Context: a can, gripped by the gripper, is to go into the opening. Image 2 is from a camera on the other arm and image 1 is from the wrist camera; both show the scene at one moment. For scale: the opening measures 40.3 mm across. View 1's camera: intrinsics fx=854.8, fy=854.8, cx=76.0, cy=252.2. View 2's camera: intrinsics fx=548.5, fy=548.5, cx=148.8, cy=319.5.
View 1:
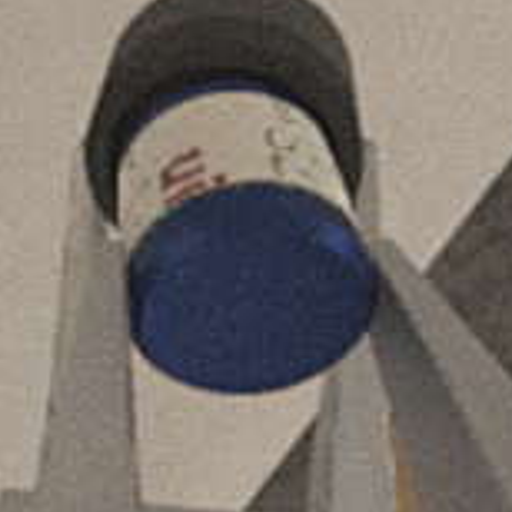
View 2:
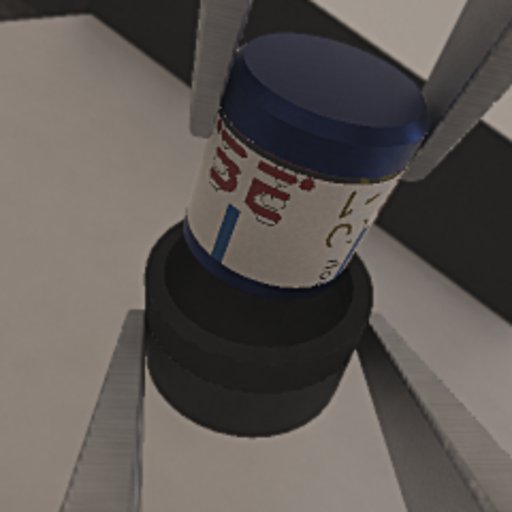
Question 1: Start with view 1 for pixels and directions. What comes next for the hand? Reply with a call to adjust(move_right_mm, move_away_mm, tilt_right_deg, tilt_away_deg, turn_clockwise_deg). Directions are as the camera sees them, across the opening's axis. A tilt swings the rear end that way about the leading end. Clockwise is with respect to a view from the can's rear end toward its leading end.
adjust(-0.1, 3.6, -10, 0, 0)
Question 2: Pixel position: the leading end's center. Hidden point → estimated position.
(219, 166)
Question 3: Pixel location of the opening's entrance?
(219, 169)
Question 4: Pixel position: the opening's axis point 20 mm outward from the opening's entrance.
(212, 240)
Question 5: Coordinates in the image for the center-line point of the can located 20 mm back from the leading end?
(235, 240)
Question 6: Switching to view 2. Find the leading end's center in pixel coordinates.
(260, 246)
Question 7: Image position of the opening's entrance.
(257, 273)
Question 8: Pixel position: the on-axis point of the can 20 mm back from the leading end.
(294, 167)
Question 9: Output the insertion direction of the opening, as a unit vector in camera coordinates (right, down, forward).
[0.00, 0.66, 0.75]
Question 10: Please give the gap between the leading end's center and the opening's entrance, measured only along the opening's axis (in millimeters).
4.5
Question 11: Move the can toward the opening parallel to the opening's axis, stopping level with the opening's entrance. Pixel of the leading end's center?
(256, 262)
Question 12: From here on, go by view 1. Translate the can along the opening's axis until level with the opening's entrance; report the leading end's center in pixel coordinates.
(221, 152)
